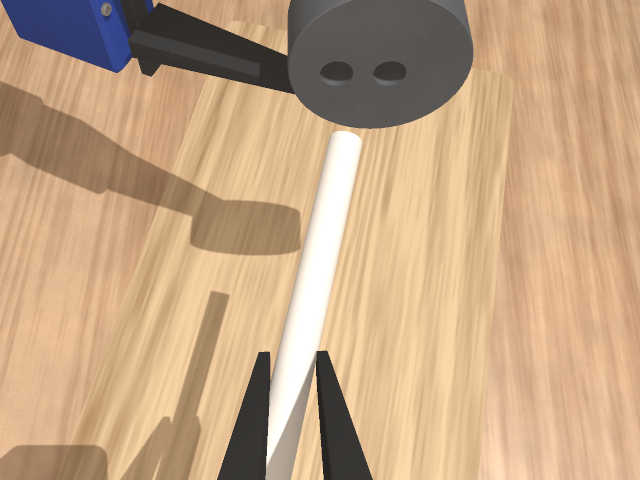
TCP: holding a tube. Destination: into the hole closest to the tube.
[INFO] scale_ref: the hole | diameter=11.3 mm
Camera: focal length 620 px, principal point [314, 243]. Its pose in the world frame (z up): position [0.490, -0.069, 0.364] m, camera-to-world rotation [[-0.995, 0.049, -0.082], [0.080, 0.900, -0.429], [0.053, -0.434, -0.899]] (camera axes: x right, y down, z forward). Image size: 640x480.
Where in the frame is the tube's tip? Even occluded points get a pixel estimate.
[345, 141]
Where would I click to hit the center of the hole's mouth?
[336, 73]
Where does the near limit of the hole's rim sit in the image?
[335, 61]
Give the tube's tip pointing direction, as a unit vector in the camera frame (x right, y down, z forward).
[0.21, -0.89, 0.41]
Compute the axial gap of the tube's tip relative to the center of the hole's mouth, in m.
0.0295
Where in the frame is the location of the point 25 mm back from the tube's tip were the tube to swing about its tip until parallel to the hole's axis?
[350, 208]
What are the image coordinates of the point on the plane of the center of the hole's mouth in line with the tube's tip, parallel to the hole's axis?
[341, 71]
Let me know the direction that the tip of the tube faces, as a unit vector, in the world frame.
[-0.28, -0.96, 0.02]
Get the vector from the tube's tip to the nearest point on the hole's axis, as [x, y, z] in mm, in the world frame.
[1.5, 0.0, -0.9]
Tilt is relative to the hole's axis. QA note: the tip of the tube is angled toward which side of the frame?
Right
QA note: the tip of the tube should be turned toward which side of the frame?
Left
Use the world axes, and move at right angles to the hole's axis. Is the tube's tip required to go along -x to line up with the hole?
no
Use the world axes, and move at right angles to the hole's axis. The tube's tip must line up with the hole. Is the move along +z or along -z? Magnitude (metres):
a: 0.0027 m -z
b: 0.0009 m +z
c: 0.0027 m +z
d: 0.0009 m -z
d
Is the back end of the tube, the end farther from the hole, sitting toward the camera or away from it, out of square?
Away from it
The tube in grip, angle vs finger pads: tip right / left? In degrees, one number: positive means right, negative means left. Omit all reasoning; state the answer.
13.3
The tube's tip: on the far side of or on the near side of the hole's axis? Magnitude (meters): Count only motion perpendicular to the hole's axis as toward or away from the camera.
0.0007 m to the near side
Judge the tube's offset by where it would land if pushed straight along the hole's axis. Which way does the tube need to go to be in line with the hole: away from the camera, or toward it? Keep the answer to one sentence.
It needs to go away from the camera.
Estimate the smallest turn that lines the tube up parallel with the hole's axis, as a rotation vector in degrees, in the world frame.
[5, -1, 13]
